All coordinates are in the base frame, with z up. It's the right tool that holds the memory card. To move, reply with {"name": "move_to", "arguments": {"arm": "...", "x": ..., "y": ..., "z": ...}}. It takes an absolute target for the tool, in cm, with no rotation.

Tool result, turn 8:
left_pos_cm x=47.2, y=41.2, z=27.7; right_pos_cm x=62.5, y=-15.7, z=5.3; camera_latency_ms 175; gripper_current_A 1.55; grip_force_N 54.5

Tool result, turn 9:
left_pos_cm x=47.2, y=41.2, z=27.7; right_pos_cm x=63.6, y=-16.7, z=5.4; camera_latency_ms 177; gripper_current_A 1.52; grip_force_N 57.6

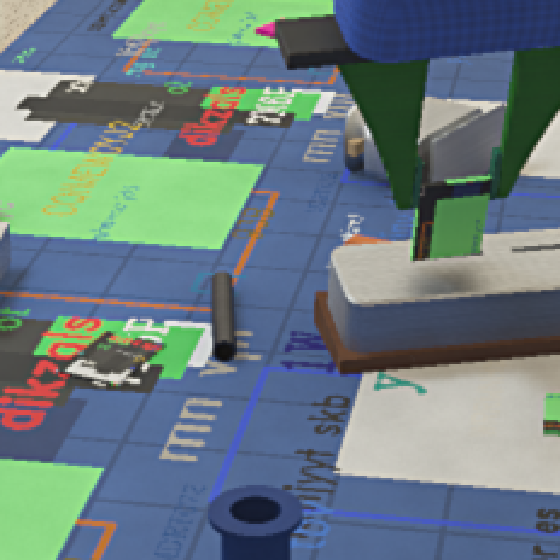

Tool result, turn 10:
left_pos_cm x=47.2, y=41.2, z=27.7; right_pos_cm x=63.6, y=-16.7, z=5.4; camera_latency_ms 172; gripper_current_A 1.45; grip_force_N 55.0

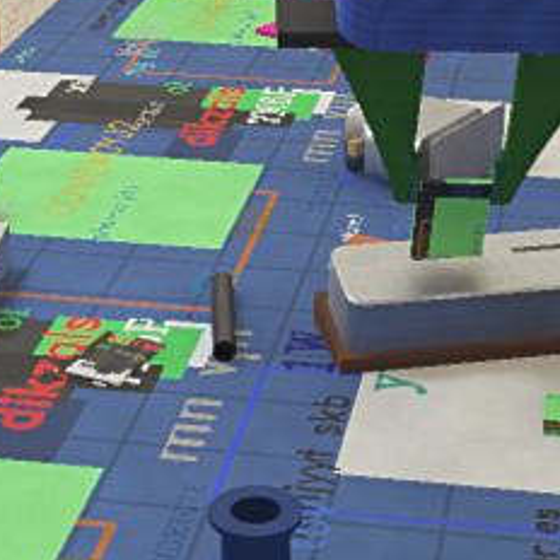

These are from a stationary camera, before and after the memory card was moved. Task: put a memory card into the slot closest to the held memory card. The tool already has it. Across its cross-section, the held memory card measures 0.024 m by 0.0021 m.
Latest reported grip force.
55.0 N
